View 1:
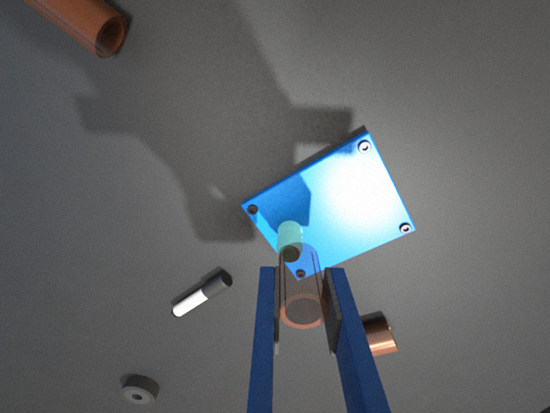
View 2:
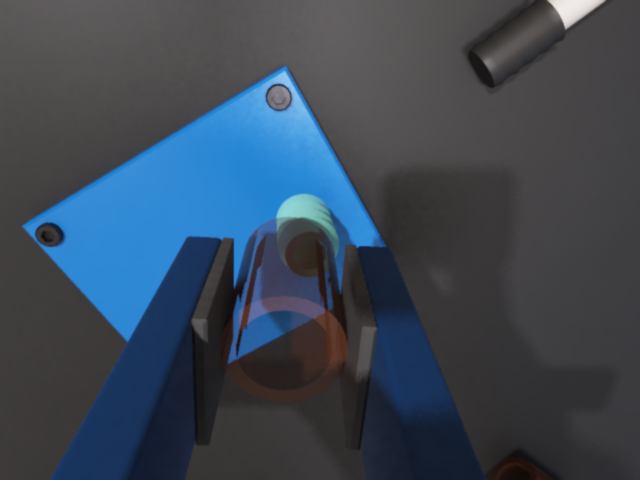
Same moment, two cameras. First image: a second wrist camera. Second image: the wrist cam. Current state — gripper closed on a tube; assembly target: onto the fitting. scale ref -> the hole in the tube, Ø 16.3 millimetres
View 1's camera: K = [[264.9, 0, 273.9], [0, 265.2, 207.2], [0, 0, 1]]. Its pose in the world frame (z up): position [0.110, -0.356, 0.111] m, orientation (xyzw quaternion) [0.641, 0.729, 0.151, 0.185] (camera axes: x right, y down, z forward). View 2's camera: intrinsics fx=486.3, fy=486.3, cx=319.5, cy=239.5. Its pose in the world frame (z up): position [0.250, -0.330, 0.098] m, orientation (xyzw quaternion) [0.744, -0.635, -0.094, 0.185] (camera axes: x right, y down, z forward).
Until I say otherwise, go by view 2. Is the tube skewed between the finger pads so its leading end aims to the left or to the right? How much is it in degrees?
0 degrees

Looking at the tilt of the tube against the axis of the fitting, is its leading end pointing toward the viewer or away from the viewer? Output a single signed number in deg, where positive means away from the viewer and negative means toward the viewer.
1

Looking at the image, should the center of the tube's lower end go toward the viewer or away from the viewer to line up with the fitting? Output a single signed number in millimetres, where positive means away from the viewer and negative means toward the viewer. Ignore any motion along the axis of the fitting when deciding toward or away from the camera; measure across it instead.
1.1
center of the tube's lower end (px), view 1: [298, 257]
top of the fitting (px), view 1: [289, 254]
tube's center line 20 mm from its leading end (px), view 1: [301, 283]
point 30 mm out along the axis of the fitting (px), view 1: [287, 293]
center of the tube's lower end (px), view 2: [289, 258]
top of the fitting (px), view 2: [310, 254]
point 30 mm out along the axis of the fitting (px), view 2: [322, 321]
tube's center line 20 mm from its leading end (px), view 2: [286, 301]
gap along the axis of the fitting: 2.8 mm
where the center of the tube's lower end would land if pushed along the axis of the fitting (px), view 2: [288, 253]
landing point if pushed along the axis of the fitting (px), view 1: [298, 254]
